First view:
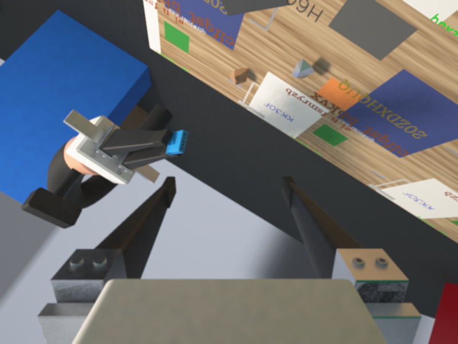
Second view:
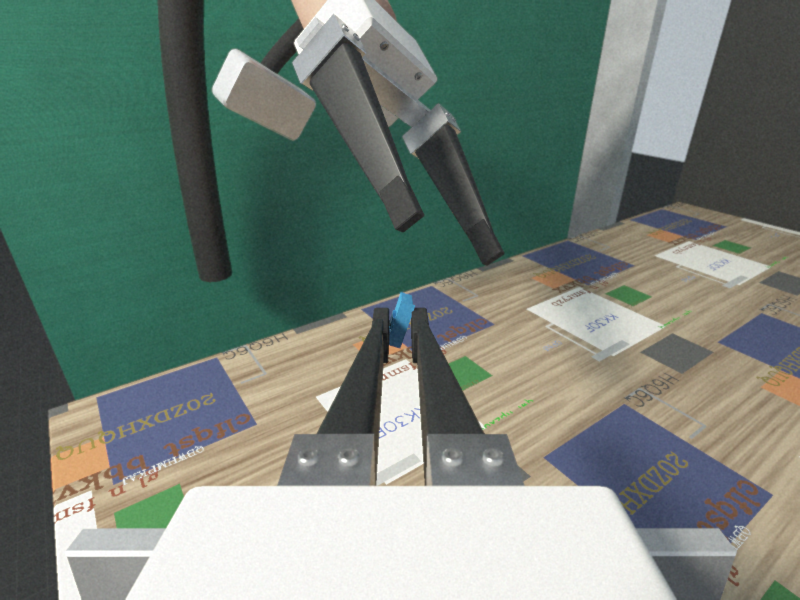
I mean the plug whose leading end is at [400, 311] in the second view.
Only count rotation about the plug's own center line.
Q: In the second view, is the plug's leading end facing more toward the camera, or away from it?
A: away
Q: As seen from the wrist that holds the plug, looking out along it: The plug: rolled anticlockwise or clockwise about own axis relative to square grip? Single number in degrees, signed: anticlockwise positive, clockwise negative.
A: -18
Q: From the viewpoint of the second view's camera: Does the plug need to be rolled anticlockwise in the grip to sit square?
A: yes
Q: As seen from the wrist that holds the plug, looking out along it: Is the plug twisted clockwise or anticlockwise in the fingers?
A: clockwise
